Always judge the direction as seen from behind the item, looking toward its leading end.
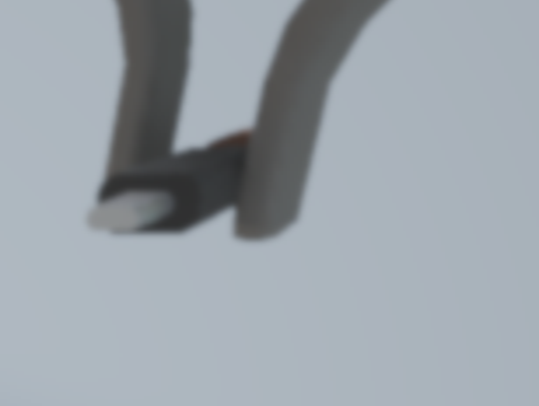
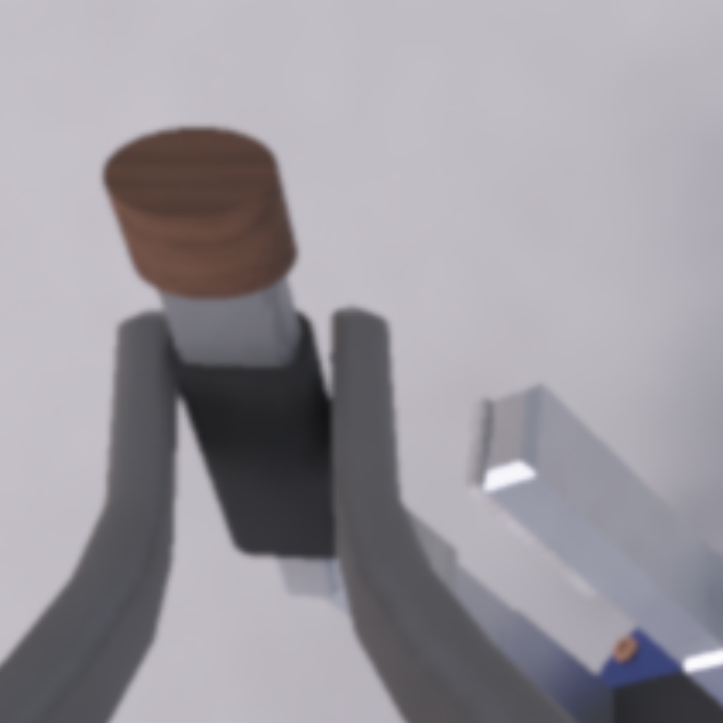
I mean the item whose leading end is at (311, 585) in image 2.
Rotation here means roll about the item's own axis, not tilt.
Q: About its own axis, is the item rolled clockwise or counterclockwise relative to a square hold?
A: clockwise
